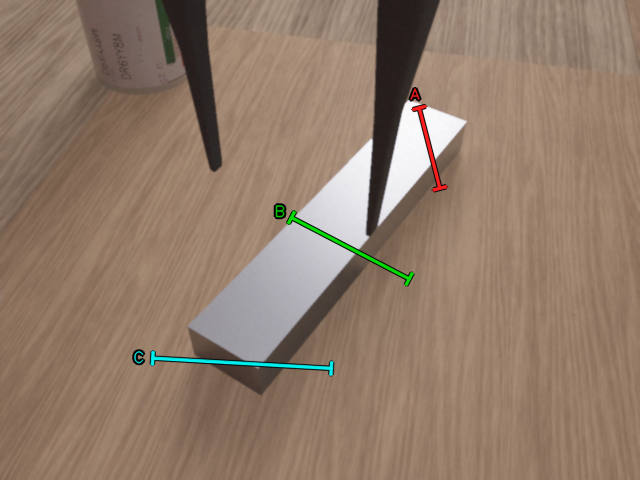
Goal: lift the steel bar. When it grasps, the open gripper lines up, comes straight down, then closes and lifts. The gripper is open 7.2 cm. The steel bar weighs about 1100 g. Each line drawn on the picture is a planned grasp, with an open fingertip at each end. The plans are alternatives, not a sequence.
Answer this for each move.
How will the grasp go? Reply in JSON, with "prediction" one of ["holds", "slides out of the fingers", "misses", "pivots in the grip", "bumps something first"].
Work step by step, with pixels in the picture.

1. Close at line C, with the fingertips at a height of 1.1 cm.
Open fingertips: (152, 358) and (331, 368)
Way in: clear.
The fingers overlap it by 0.9 cm from their tips.
They meet a corner or a slope.
That's too steep for friction to hold.
Answer: {"prediction": "slides out of the fingers"}

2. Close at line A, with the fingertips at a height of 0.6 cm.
Open fingertips: (419, 107) and (439, 188)
Way in: clear.
The fingers overlap it by 1.5 cm from their tips.
They meet a corner or a slope.
That's too steep for friction to hold.
Answer: {"prediction": "slides out of the fingers"}
